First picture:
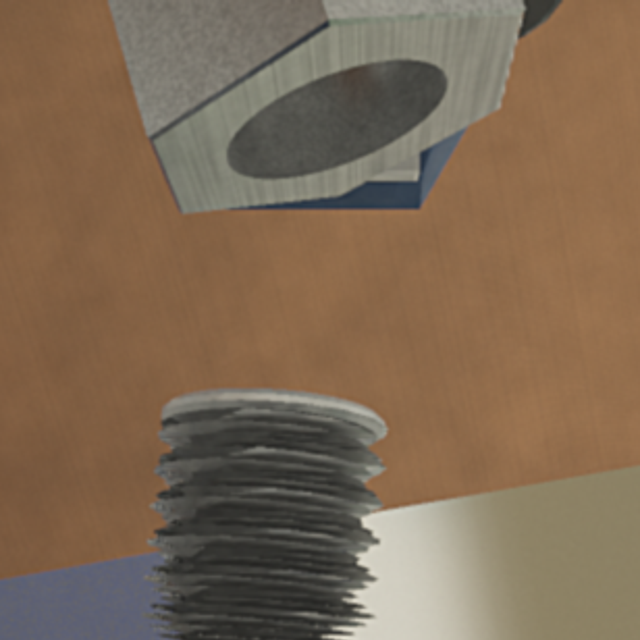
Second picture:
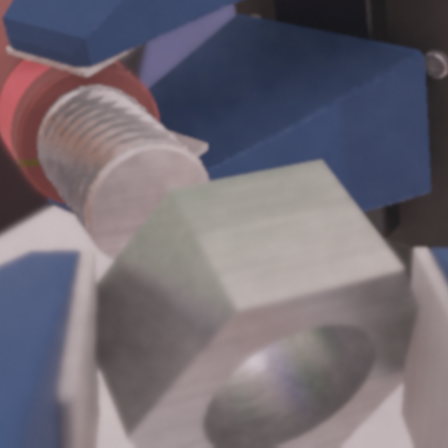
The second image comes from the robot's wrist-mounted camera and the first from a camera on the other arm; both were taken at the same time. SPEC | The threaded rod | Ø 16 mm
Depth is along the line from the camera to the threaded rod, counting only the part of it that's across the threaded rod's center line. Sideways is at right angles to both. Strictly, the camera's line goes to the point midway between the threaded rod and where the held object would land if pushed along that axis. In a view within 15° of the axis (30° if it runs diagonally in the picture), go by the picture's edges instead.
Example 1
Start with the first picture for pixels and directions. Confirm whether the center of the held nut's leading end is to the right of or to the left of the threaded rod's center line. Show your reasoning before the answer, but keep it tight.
Leading end at (335, 124), threaded rod at (272, 414)
Gap along the axis ≈ 21.7 mm
Pushed straight on, it lands at (314, 418)
Its miss has a component of 41.6 px right
Scale that way ≈ 14.56 px/mm
Offset = 41.6 / 14.56 = 2.9 mm
So: Right

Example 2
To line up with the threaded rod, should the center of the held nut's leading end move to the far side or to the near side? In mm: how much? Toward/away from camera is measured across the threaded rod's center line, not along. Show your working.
The first picture: leading end at (335, 124), threaded rod at (272, 414)
The second picture: leading end at (223, 272), threaded rod at (151, 207)
Let g be the gap along the axis, d the offset away from the first picture's camera, and s the offset to the right in the first picture
s ≈ 2.9 mm
In the first picture it looks 21.0 mm out along the axis: 0.98 g - 0.22 d = 21.0
In the second picture it looks 1.2 mm across the axis (right is positive): -0.86 d + 0.52 s = 1.2
Solving: g = 21.5 mm, d = 0.4 mm
So: 0.4 mm to the near side
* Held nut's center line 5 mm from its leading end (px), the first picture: (315, 61)
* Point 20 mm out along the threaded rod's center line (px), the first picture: (294, 142)
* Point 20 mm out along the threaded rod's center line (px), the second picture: (222, 290)
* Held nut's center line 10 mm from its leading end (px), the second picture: (272, 357)
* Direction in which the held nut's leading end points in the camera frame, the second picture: [-0.37, -0.58, 0.73]
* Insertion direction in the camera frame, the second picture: [-0.36, -0.27, 0.90]
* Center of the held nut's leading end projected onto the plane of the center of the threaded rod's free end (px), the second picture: (146, 186)

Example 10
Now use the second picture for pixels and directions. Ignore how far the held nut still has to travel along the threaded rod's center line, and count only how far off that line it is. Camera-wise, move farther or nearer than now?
Farther

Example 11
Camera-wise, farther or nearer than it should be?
Nearer
